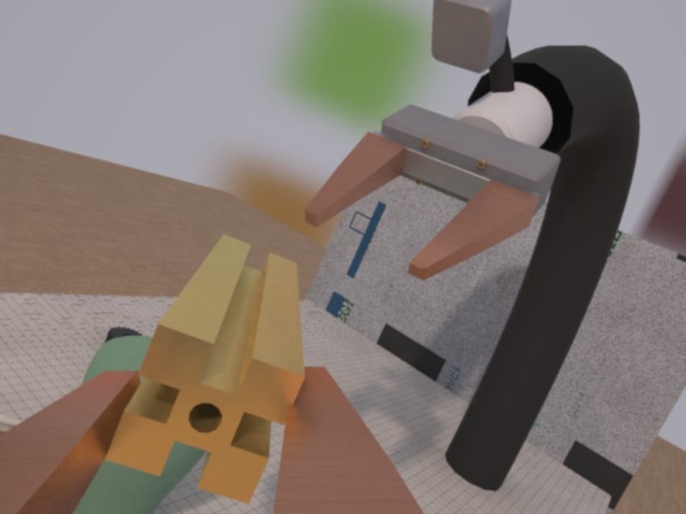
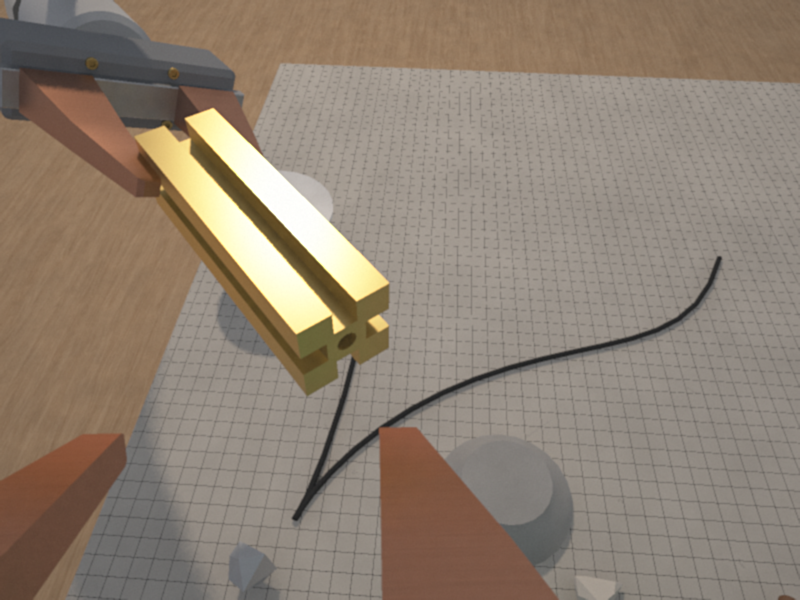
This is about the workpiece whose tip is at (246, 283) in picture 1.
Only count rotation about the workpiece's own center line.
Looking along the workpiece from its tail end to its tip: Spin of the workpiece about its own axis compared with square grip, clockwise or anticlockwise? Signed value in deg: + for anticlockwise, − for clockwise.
-24

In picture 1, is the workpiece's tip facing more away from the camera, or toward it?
Away

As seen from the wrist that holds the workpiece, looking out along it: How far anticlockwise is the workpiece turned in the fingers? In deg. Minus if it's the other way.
-24

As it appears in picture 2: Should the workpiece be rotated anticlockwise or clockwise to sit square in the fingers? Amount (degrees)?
Clockwise, 24 degrees
